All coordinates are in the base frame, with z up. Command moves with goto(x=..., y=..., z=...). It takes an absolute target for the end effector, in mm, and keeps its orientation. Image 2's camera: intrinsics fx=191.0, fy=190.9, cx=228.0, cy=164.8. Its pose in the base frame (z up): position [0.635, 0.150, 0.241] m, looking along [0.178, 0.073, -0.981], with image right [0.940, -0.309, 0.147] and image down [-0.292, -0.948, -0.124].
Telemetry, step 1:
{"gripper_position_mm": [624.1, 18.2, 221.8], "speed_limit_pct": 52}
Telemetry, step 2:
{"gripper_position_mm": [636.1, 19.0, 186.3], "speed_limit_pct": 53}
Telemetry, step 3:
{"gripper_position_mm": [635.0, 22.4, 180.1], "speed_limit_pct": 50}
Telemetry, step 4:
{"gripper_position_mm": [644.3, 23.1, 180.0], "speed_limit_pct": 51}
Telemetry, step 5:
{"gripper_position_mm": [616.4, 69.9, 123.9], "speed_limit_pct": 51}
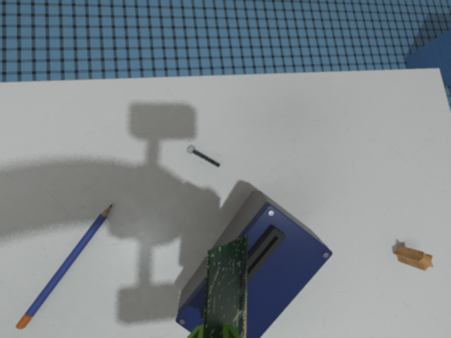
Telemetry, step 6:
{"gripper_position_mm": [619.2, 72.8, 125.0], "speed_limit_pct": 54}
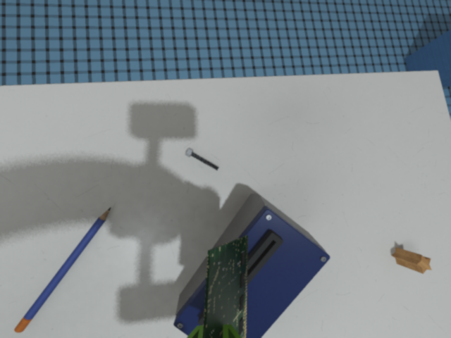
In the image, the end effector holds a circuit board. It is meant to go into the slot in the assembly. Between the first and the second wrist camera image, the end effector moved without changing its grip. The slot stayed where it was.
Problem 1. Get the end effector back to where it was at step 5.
goto(x=616.4, y=69.9, z=123.9)

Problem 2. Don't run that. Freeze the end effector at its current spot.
goto(x=619.2, y=72.8, z=125.0)

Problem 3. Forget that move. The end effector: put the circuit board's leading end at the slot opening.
goto(x=619.7, y=76.1, z=105.5)
